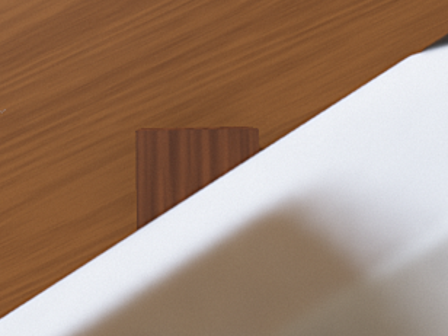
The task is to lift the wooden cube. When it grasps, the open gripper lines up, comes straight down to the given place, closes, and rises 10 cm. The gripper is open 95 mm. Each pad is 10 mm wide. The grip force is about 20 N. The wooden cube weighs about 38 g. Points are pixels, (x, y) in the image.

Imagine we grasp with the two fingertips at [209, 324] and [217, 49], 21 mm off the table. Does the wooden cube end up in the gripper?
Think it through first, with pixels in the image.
Way in: clear.
The fingers overlap it by 19 mm from their tips.
Width at the pads: 40 mm
Once gripped, the pads press on it head-on.
Weight: about 38 g
Center of mass: [196, 185], 6 mm horizontally from the middle of where it's gripped
The pads can hold that.
Answer: Yes.
